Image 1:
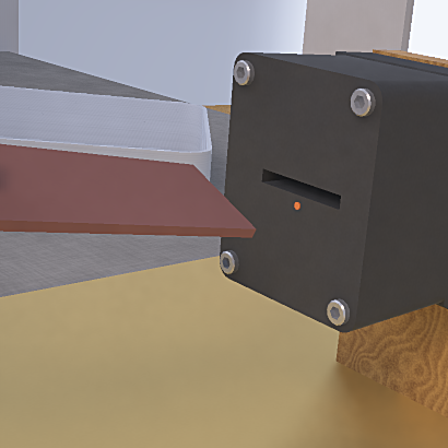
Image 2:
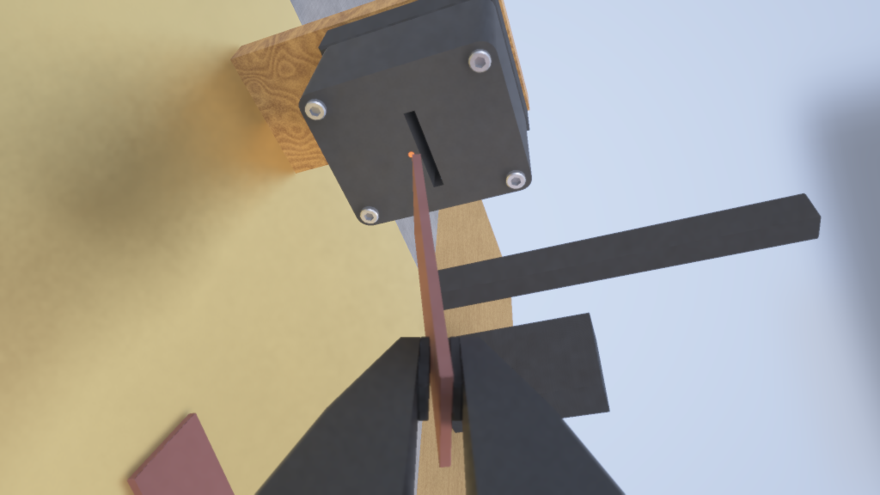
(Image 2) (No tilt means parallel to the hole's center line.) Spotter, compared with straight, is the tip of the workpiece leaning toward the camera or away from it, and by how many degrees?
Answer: Away from the camera, 4°

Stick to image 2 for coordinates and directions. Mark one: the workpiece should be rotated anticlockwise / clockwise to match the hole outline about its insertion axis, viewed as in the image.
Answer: anticlockwise

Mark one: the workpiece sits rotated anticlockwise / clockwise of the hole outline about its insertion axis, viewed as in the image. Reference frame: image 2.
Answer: clockwise

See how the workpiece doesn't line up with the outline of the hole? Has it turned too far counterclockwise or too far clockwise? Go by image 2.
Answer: clockwise

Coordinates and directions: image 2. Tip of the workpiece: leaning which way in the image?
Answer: Left
